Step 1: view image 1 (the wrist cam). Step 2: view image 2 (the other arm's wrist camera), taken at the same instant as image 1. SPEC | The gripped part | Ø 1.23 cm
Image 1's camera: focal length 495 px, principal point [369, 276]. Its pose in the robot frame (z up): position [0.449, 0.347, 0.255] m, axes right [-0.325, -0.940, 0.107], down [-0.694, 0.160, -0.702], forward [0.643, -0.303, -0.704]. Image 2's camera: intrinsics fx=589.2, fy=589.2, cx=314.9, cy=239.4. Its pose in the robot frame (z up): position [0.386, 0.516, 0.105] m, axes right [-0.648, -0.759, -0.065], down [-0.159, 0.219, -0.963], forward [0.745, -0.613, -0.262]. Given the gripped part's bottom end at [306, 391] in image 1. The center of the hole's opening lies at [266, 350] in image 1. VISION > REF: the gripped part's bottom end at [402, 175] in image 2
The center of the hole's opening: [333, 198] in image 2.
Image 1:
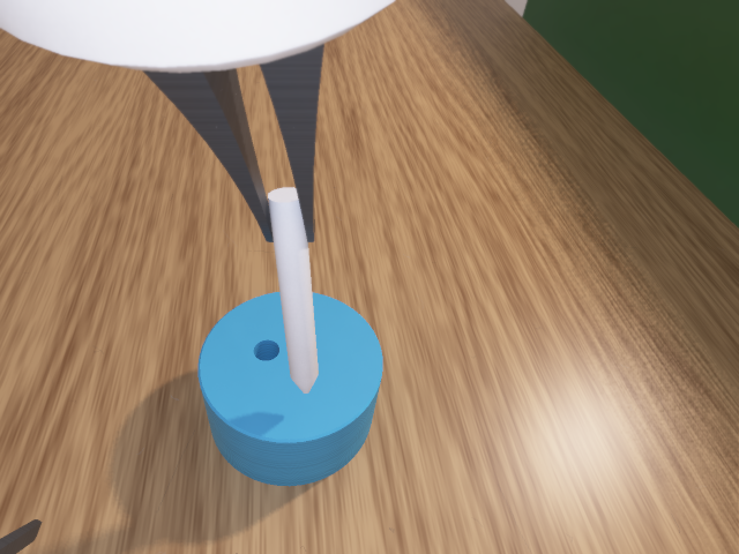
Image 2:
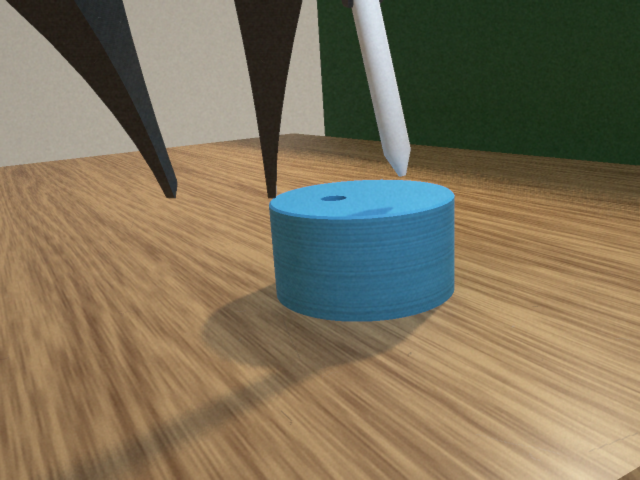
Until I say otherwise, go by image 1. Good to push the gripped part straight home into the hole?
No. Tilt the gripped part's upper end 4.5° to the right and 11.7° toward the viewer, pivoting on its tip. Shift the gripped part 18.0 mm to the left and 32.5 mm away from the viewer. Then push it straight in.

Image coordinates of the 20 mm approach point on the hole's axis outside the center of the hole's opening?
[265, 325]

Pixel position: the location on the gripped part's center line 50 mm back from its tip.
[297, 301]

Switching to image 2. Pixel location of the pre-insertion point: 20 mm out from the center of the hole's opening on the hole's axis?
[331, 157]

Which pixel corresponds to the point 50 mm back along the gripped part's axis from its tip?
[378, 66]

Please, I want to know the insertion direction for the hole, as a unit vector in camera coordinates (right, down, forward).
[0.07, 0.96, 0.26]

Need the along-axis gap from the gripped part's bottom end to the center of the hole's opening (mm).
12.2 mm

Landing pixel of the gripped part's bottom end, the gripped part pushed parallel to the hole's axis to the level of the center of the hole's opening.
[403, 202]

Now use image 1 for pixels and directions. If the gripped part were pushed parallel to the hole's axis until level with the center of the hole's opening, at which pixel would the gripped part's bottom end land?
[305, 405]
